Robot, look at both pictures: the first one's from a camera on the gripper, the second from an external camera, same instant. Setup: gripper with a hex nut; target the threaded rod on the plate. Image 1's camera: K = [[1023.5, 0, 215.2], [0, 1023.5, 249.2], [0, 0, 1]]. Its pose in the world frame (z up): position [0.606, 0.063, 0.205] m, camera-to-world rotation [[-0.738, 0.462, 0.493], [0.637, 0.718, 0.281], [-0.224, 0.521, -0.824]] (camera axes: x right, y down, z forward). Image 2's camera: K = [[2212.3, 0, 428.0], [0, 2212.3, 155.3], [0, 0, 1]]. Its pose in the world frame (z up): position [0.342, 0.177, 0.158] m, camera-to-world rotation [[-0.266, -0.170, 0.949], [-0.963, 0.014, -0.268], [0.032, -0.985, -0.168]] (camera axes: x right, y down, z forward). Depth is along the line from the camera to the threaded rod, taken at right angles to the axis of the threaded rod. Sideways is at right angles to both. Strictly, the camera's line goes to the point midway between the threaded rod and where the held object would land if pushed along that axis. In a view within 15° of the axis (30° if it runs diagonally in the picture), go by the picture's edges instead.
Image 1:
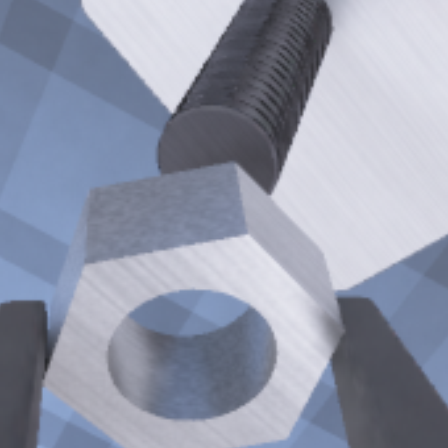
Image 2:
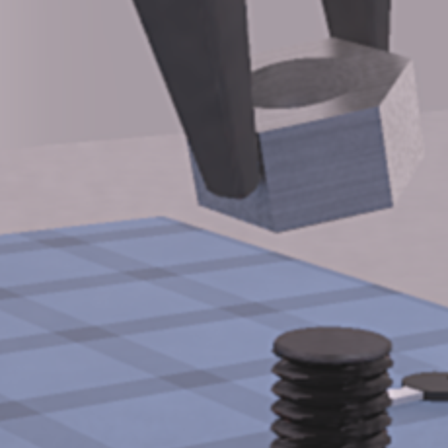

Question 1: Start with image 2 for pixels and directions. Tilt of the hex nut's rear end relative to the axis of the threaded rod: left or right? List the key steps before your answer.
Leading end at [312, 181]
10 mm back along its center line: [303, 123]
If it were straight, that would be at [314, 118]
The difference has a component of 10.2 px left
At about 6.39 px/mm, that's 10.2 / 6.39 = 1.6 mm
Its rear end leans asin(1.6 / 10) = 9° that way, so its leading end points right
=> left
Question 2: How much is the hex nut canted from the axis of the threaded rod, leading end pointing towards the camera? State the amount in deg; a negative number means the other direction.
-14
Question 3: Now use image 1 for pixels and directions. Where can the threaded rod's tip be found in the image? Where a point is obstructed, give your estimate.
[216, 164]
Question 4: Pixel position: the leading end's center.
[186, 276]
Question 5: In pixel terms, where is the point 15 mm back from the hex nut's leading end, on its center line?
[191, 347]
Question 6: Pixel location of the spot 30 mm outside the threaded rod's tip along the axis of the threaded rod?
[164, 270]
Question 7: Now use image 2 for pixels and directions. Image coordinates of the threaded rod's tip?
[333, 340]
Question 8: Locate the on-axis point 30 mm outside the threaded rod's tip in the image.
[337, 155]
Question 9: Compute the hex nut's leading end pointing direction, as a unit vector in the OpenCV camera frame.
[0.12, 0.91, 0.41]
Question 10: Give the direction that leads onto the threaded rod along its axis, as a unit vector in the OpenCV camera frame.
[-0.03, 0.99, 0.17]
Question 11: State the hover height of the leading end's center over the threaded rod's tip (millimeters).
25.8 mm
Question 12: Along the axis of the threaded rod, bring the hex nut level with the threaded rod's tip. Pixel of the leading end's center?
[309, 339]
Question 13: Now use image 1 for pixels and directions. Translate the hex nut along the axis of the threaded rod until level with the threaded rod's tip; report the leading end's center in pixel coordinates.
[227, 185]
